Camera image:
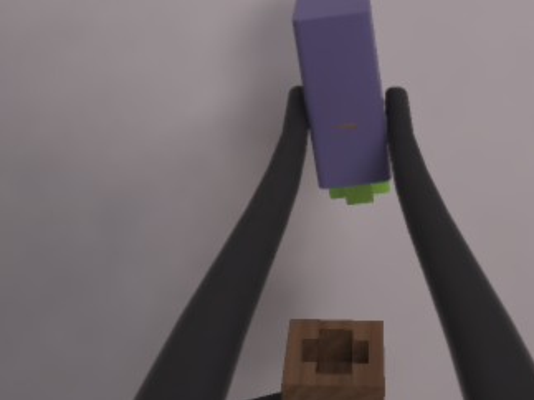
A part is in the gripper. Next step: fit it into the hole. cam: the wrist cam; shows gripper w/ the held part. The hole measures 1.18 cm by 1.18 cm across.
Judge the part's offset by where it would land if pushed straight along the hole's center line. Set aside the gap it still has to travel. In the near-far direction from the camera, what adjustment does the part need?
Move it nearer the camera.
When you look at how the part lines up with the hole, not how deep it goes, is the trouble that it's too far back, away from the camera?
Yes
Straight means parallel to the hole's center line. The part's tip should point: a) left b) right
a
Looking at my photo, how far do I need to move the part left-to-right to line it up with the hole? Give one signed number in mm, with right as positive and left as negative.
-4.1 mm
